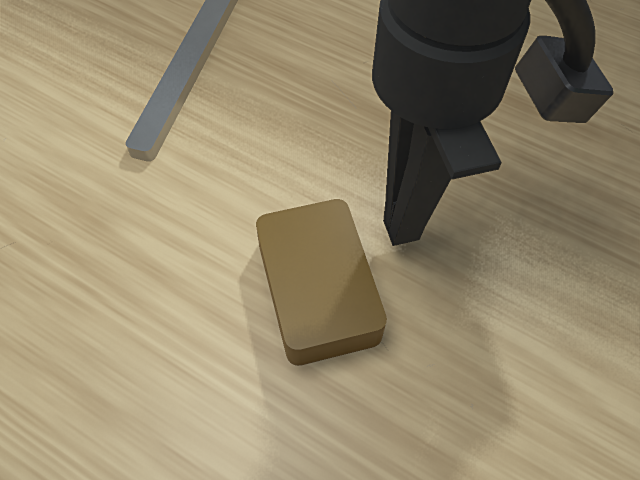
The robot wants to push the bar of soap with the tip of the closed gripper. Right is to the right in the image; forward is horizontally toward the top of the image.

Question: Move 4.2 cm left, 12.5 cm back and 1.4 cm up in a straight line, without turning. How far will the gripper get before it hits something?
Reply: About 3.9 cm
